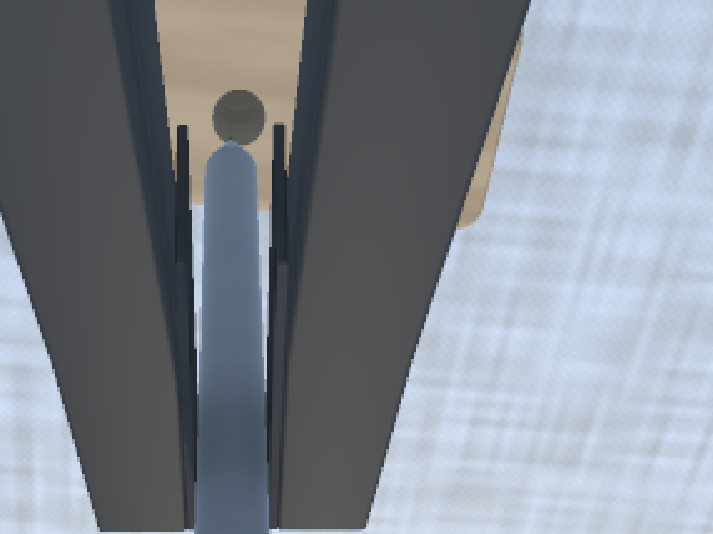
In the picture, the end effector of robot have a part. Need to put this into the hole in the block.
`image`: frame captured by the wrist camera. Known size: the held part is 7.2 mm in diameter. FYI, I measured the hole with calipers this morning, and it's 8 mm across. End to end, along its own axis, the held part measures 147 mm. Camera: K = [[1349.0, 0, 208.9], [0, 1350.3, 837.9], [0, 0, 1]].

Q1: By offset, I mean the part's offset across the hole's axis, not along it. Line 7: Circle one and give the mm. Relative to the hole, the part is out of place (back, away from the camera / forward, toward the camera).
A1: Forward, toward the camera, 0.6 mm
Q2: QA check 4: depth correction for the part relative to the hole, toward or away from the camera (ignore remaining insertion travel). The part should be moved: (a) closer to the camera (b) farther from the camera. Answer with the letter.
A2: b
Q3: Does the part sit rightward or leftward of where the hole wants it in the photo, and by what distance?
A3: Leftward, 1.2 mm
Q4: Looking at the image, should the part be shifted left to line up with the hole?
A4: No
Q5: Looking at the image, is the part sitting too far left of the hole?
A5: Yes
